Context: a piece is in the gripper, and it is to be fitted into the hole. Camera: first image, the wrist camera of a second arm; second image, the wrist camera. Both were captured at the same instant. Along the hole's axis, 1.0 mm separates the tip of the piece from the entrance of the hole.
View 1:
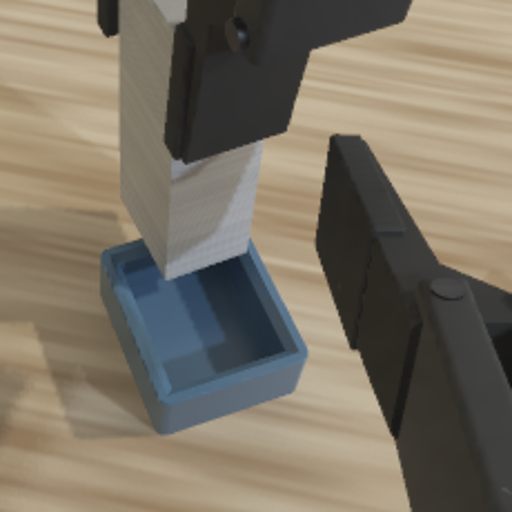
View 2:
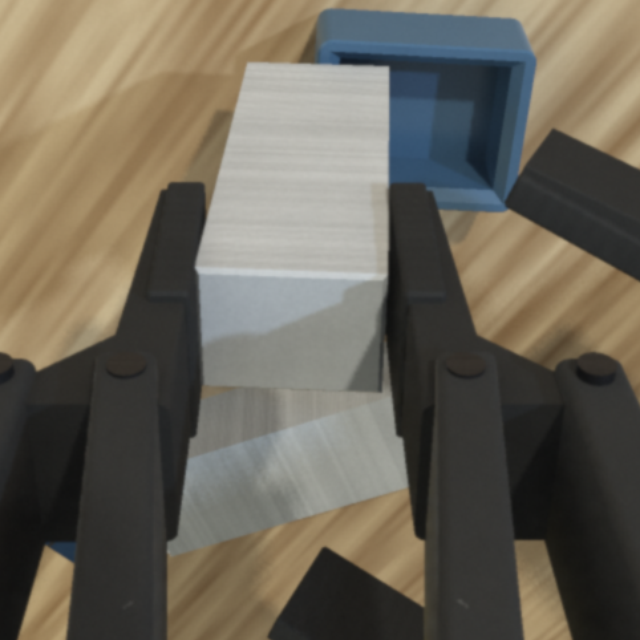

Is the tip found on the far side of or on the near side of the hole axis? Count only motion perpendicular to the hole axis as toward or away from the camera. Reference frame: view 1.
far side

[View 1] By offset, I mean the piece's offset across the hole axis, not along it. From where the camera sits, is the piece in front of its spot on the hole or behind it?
behind

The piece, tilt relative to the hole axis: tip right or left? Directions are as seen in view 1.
right

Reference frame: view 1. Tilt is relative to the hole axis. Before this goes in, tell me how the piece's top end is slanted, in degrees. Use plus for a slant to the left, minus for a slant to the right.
+2°

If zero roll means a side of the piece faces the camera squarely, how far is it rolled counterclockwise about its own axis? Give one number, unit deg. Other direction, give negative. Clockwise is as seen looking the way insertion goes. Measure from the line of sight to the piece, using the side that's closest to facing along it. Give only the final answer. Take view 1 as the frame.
28

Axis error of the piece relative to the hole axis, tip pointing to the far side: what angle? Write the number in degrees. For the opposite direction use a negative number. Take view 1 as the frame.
-3

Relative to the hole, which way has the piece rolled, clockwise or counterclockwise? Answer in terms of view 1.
counterclockwise

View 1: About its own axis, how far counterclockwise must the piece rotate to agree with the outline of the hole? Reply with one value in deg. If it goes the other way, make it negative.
-3

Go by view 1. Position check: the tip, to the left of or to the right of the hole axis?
left
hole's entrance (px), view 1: [201, 302]
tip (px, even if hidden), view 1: [181, 225]
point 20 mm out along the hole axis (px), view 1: [209, 254]
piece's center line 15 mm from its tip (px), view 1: [184, 184]
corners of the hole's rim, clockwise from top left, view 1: [120, 260], [227, 227], [287, 346], [172, 384]
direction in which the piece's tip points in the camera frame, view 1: [0.02, 0.63, 0.78]
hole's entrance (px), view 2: [419, 130]
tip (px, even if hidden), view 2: [317, 112]
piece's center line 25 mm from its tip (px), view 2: [310, 175]
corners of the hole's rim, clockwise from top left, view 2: [340, 62], [513, 71], [494, 195], [330, 187]
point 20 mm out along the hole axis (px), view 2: [429, 181]
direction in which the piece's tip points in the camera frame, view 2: [0.05, -0.52, 0.86]
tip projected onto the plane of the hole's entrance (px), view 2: [317, 110]
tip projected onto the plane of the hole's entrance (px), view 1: [181, 227]
